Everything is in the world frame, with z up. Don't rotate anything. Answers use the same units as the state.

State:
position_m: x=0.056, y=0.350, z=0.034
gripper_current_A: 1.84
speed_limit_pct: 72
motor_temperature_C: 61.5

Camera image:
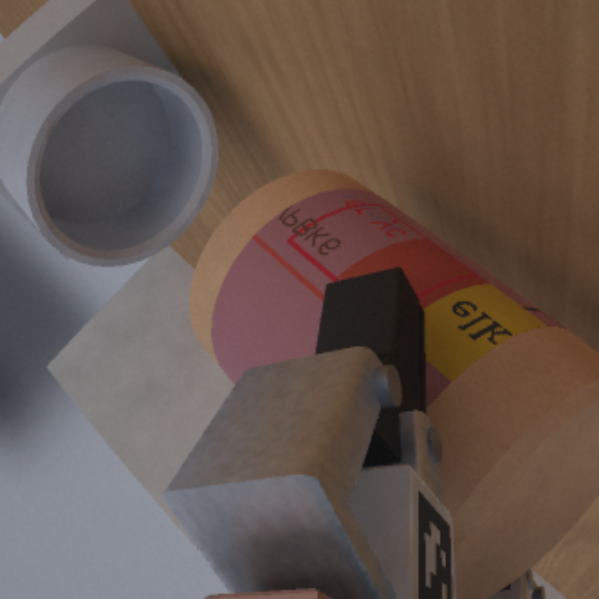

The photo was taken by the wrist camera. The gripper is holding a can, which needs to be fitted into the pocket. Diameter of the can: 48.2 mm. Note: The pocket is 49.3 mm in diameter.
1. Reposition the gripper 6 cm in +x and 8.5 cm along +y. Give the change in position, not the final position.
x=0.060, y=0.085, z=0.000
